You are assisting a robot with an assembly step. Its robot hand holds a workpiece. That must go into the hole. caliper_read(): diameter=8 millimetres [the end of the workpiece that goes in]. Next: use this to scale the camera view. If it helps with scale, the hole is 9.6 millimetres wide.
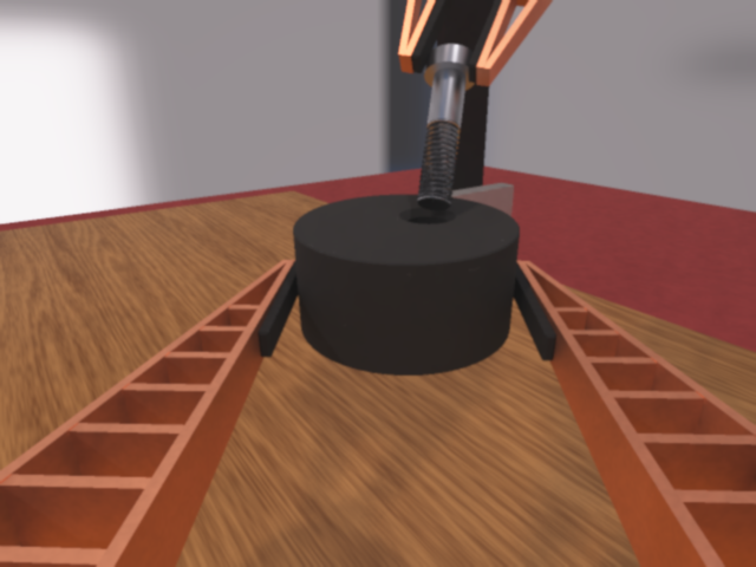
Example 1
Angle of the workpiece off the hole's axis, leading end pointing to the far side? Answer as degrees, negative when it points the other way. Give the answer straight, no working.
-37
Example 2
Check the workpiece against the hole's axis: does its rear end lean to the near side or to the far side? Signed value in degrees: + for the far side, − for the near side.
37
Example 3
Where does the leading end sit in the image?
(433, 204)
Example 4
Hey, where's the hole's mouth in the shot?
(427, 215)
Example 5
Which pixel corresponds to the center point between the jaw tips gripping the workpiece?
(443, 70)
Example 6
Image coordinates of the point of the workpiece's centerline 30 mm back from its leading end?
(448, 87)
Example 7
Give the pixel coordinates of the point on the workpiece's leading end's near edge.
(435, 198)
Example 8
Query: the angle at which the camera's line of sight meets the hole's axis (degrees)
73°
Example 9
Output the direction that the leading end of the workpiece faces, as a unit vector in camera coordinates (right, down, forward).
[-0.14, 0.97, -0.21]
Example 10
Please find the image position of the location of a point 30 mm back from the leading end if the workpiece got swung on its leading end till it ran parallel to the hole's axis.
(438, 61)
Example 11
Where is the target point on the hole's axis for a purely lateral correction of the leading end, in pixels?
(427, 204)
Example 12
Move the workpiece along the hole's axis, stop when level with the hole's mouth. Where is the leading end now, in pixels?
(433, 215)
